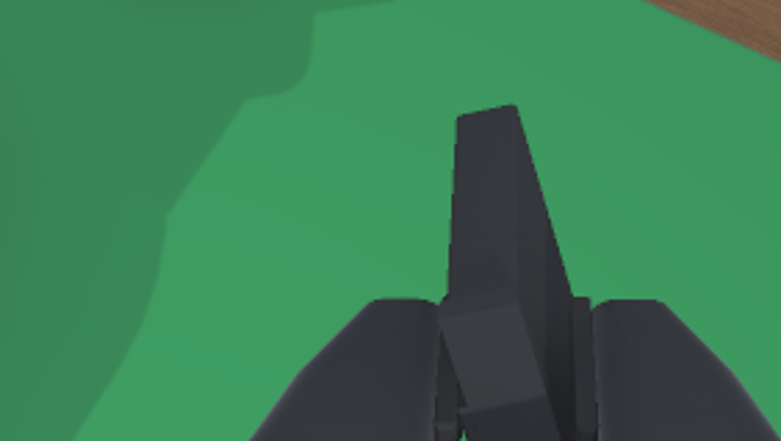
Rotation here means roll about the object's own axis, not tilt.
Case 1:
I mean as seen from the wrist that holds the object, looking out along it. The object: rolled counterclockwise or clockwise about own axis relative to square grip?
counterclockwise
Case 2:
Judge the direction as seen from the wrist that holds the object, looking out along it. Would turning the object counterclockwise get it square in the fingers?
no
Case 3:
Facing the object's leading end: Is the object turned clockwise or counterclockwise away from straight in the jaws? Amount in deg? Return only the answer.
clockwise, 14.0°
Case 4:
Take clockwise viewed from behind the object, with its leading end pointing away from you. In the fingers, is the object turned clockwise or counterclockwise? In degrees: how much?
counterclockwise, 14.0°
